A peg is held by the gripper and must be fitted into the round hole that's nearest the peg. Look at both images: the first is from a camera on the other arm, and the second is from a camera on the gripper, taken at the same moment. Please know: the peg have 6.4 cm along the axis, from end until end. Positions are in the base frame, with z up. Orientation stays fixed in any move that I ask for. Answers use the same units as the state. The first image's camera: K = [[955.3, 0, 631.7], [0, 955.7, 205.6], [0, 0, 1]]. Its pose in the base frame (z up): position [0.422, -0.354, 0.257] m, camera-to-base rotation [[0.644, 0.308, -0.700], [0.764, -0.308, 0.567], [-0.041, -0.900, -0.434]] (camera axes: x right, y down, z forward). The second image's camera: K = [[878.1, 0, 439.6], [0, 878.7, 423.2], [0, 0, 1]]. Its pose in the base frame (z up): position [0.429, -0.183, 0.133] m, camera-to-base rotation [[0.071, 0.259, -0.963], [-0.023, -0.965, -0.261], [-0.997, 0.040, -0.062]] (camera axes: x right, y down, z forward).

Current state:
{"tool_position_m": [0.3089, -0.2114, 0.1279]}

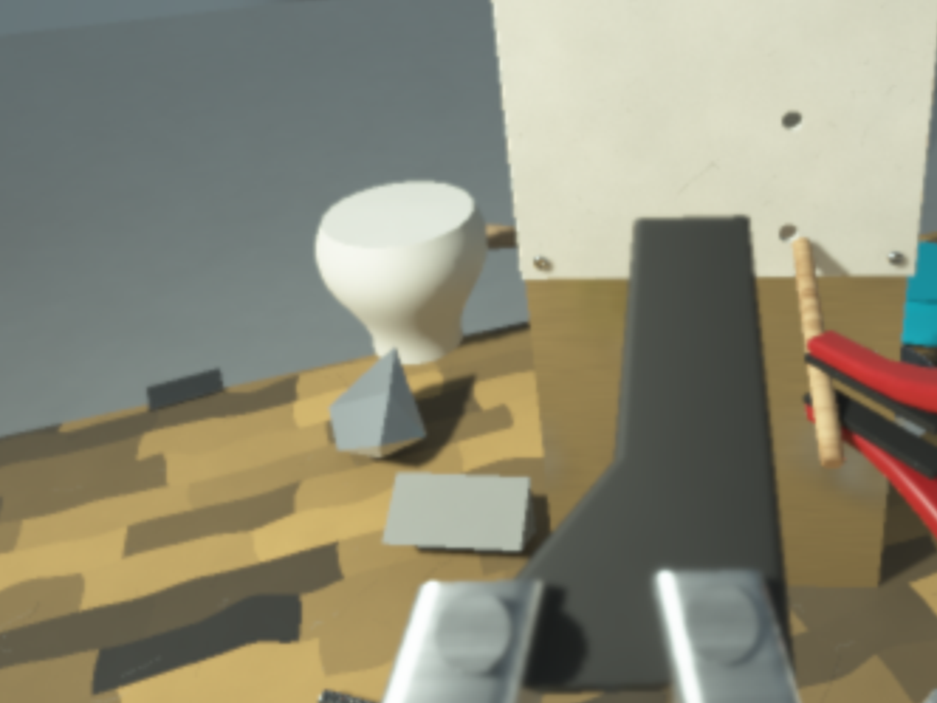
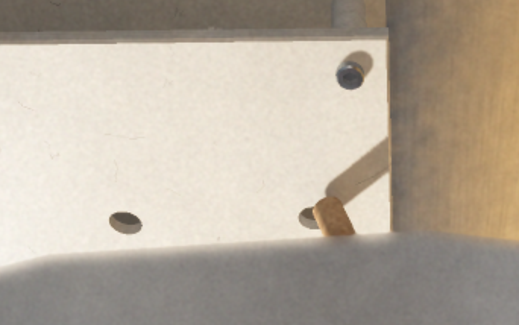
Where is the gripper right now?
[0.3089, -0.2114, 0.1279]

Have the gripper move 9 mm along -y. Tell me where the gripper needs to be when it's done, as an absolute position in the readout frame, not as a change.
[0.3089, -0.2204, 0.1279]

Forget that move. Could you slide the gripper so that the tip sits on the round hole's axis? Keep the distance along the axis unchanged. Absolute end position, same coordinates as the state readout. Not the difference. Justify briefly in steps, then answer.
Now at [0.3089, -0.2114, 0.1279]
Move by [-0.0022, -0.0024, 0.0023]
x: 0.3089 - 0.0022 = 0.3067
y: -0.2114 - 0.0024 = -0.2138
z: 0.1279 + 0.0023 = 0.1302
So: [0.3067, -0.2138, 0.1302]
